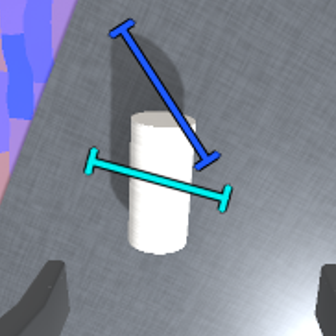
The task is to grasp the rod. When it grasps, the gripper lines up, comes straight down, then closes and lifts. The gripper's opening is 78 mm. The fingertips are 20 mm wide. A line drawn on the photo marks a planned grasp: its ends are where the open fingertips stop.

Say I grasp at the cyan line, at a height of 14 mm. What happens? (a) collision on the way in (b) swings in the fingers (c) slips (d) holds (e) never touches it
d
